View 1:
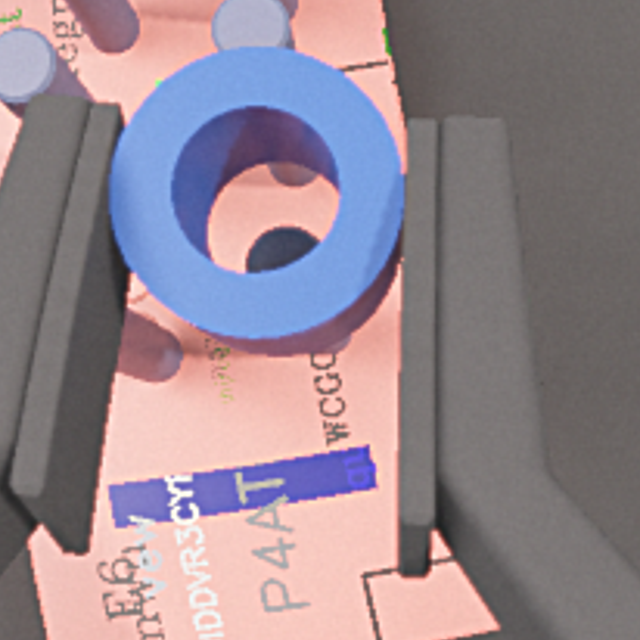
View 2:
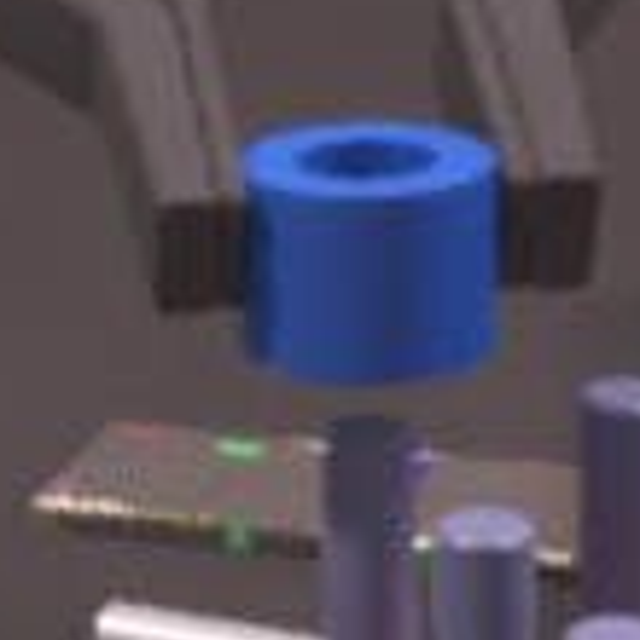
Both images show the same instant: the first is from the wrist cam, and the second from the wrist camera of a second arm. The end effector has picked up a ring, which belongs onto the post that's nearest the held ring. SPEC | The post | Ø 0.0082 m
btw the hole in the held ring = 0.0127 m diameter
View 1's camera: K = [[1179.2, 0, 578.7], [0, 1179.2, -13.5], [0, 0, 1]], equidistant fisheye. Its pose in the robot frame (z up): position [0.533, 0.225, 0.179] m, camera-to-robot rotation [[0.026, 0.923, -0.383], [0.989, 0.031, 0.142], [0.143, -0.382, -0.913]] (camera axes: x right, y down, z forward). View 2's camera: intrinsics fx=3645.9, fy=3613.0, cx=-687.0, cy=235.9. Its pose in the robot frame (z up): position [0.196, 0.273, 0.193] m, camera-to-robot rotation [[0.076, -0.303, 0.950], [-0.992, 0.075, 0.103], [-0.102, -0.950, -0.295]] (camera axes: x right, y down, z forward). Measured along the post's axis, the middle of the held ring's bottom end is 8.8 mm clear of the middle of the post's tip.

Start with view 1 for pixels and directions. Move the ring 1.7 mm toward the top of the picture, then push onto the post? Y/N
No. That move goes the wrong way. Shift the ring 1.7 mm toward the bottom of the picture. Then push it straight on.
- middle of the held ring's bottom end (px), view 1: (278, 232)
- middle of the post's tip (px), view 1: (286, 266)
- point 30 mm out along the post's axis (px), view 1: (246, 199)
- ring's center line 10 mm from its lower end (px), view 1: (266, 209)
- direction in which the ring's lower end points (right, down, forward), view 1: [-0.14, 0.38, 0.91]
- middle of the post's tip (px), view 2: (368, 428)
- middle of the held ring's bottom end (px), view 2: (368, 344)
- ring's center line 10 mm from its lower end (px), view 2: (367, 240)
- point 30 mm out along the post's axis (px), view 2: (362, 117)
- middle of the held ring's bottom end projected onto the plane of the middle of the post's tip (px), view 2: (370, 434)
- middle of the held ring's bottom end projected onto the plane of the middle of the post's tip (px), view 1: (288, 249)
